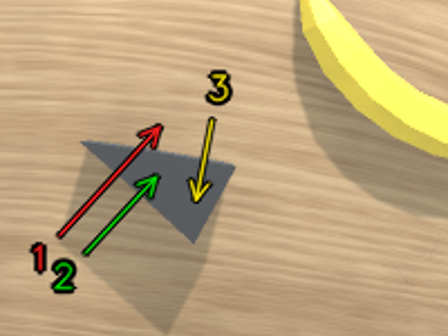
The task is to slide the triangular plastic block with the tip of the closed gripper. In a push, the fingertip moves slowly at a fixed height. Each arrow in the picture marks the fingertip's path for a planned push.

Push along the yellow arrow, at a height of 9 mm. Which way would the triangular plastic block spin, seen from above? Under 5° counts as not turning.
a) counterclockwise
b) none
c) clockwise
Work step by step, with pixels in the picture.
The push goes from (212, 119) to (196, 199).
In the picture, it goes mostly down.
The center of mass is at (171, 180).
The push's line passes right of the center of mass.
Pushing down, right of the center of mass, turns it clockwise.
Answer: c
